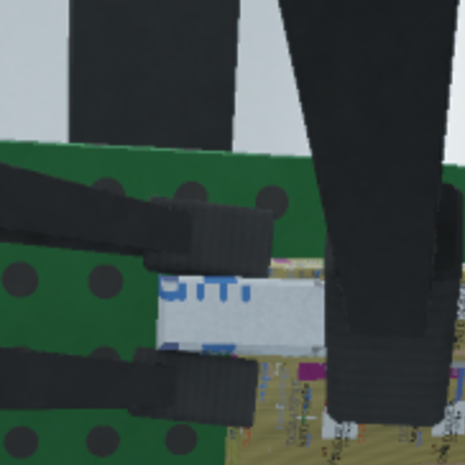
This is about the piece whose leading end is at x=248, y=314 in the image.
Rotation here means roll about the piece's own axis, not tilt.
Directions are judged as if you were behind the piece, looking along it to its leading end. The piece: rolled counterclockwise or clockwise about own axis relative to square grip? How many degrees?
5 degrees clockwise

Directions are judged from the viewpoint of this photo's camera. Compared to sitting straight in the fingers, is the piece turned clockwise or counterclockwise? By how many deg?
5 degrees counterclockwise

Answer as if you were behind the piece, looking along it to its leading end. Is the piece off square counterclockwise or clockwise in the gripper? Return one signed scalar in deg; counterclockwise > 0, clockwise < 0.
-5

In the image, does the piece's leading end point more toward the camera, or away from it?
Toward
